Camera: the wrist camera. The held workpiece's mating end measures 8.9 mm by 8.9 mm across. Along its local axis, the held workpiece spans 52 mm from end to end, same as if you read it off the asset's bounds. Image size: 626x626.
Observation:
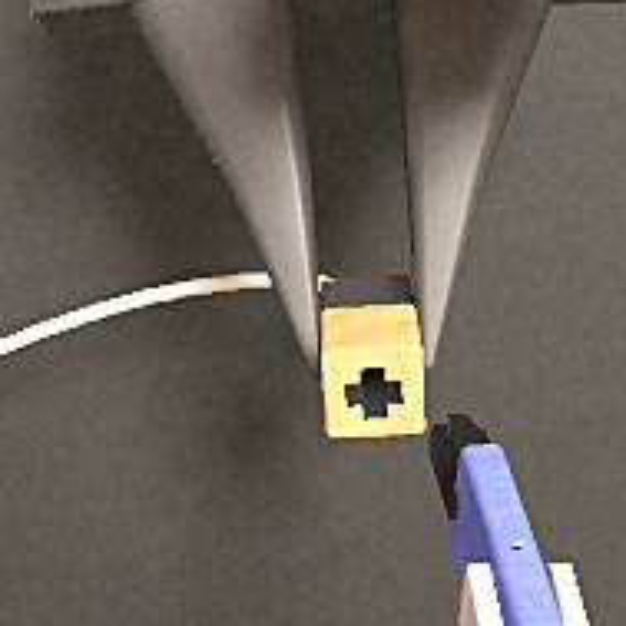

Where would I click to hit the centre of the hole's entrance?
(374, 393)
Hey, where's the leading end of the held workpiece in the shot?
(452, 428)
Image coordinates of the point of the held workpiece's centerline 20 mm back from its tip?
(480, 514)
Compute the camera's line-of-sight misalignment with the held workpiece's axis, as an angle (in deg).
42
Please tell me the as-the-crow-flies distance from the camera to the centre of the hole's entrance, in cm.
22.0 cm
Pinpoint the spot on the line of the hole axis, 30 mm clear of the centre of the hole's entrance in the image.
(381, 488)
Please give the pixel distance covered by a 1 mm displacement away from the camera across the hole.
5.3
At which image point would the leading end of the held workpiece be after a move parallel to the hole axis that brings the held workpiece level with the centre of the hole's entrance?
(446, 393)
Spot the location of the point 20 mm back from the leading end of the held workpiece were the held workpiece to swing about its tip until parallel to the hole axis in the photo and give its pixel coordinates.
(464, 495)
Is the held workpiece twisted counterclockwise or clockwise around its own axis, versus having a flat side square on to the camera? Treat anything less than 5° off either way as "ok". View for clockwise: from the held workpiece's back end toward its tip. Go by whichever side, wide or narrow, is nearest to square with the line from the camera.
Clockwise
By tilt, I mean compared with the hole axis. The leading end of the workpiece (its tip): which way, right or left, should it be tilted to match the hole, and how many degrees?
Right, 6°
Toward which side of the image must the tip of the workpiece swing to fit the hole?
Right
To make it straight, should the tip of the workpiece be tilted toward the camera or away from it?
The tip should be tilted 12° away from the camera.
